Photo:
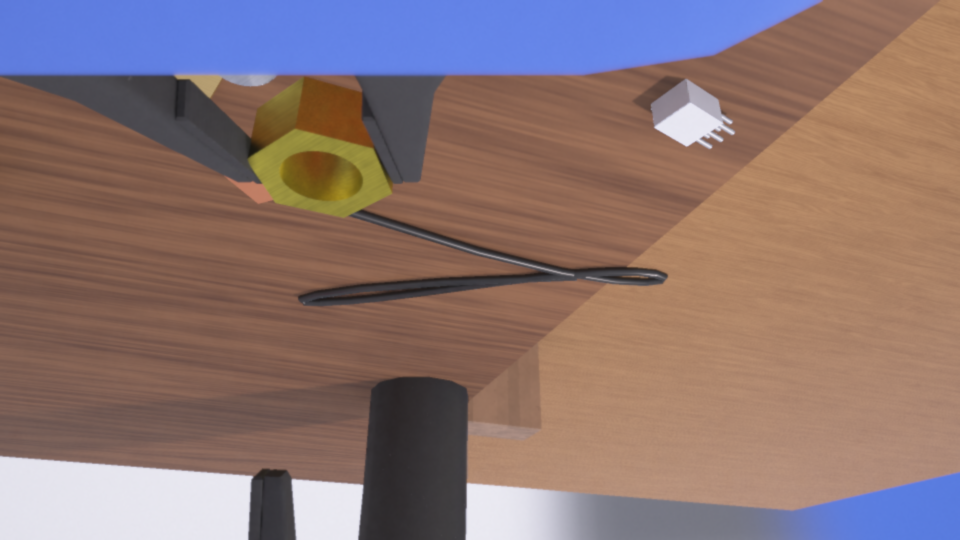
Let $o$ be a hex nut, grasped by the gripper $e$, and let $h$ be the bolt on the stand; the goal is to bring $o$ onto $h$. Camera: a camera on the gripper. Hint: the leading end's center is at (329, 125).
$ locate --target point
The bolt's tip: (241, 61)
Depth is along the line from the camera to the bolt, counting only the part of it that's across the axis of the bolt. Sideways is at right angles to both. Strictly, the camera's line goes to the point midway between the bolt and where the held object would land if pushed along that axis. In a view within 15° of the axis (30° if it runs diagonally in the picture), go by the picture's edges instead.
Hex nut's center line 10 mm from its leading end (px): (323, 163)
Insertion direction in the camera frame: [0.00, -0.88, 0.48]
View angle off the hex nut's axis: 50°
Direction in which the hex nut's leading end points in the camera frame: [0.00, -0.87, 0.50]
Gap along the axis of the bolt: 10.8 mm
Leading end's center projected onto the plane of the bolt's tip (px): (334, 87)
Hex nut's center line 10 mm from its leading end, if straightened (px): (324, 163)
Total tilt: 1°
